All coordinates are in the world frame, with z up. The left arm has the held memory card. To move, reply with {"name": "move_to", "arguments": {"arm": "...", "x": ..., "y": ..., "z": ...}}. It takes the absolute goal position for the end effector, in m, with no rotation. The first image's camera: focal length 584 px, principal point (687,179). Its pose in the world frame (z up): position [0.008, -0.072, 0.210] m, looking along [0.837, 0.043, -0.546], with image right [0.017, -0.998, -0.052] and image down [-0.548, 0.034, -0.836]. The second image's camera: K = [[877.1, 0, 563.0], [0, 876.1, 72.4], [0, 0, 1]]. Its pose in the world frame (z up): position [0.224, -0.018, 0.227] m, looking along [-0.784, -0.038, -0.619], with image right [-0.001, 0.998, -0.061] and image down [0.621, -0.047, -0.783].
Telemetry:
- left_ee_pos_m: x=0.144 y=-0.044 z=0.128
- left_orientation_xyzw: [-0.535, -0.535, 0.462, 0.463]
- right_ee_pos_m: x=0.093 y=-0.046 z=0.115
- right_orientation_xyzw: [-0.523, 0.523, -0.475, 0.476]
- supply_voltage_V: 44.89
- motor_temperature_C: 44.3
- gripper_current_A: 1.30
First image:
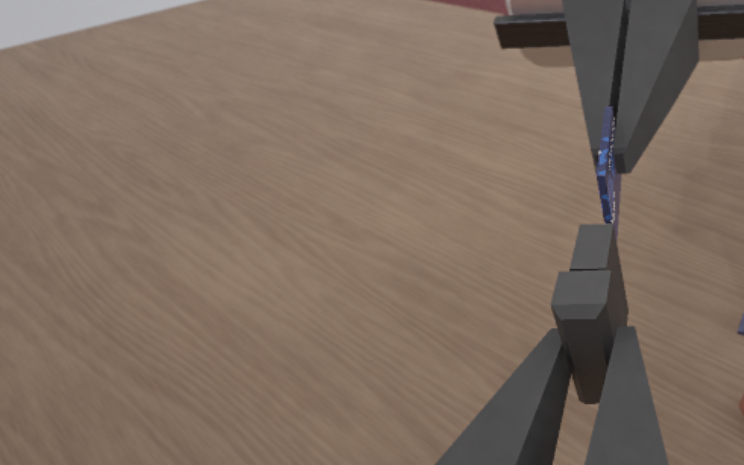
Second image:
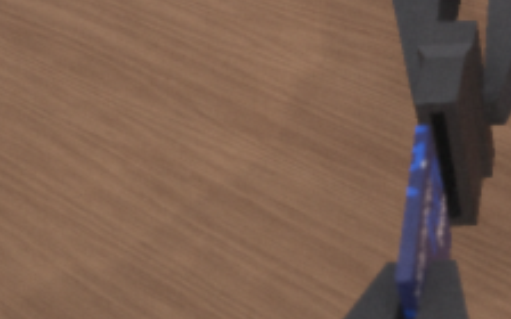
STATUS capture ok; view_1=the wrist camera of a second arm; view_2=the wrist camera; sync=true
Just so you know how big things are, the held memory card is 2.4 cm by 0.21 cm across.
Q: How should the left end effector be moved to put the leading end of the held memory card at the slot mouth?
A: {"name": "move_to", "arguments": {"arm": "left", "x": 0.133, "y": -0.044, "z": 0.120}}
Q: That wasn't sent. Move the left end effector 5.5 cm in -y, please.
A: {"name": "move_to", "arguments": {"arm": "left", "x": 0.144, "y": -0.099, "z": 0.128}}
